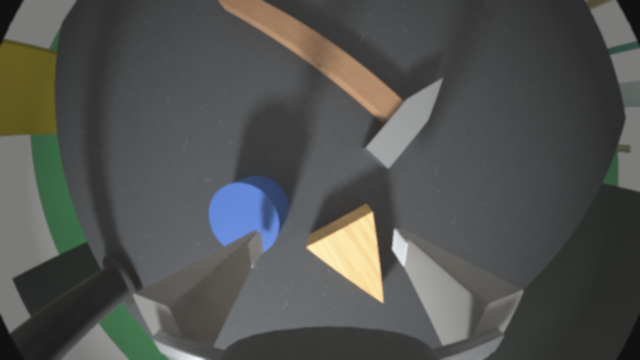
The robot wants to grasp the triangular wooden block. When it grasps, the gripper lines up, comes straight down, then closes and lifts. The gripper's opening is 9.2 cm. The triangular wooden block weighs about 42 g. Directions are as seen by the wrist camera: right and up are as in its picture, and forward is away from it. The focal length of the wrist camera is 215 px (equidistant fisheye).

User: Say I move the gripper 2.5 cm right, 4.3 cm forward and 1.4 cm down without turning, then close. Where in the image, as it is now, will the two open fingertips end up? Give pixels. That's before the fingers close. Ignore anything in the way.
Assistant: [302, 243] and [402, 240]

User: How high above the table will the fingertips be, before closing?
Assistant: 0.8 cm

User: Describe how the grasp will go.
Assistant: It's held firmly, and lifts cleanly.
